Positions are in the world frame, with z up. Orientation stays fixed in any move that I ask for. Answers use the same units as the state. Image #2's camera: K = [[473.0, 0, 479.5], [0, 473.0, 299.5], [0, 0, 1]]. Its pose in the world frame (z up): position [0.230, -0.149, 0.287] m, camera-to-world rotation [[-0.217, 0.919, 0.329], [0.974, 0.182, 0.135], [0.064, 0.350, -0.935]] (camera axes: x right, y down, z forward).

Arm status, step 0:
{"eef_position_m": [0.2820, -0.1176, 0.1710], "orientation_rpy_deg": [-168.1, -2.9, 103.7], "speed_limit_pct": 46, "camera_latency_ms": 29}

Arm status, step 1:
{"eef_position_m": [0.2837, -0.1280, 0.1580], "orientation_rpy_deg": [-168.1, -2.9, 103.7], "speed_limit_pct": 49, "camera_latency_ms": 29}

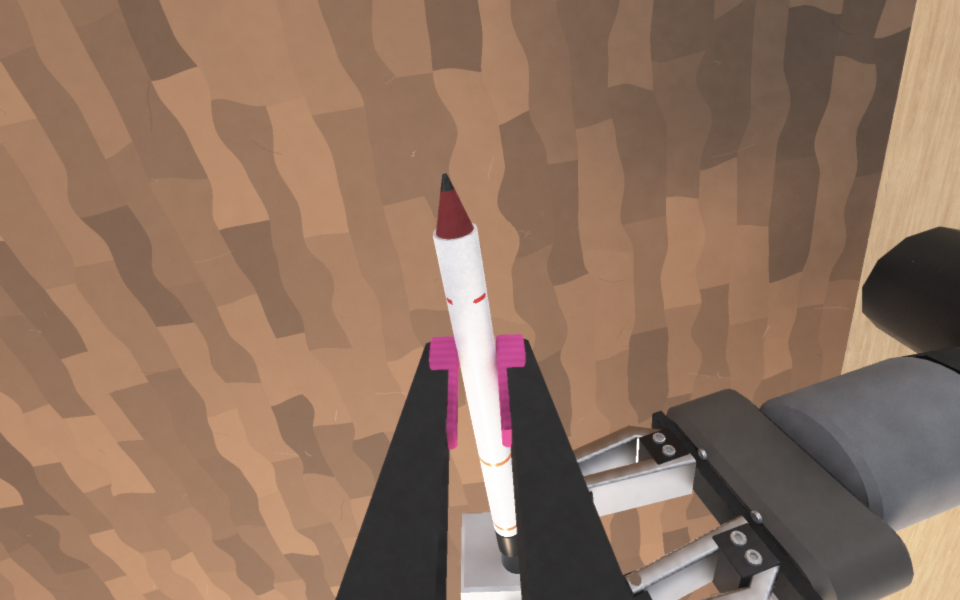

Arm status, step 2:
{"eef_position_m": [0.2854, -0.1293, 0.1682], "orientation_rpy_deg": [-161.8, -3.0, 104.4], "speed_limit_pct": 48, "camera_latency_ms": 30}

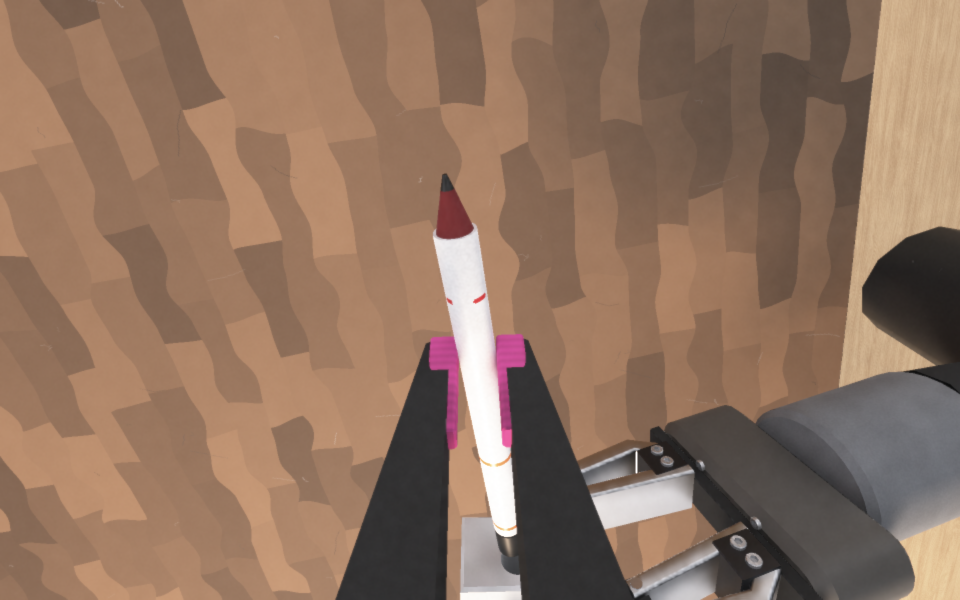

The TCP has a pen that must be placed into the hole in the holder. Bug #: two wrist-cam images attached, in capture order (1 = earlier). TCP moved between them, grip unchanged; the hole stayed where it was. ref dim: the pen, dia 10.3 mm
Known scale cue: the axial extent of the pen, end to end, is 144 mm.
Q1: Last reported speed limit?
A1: 48%
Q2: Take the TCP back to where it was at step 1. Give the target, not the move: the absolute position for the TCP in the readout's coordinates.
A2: [0.2837, -0.1280, 0.1580]
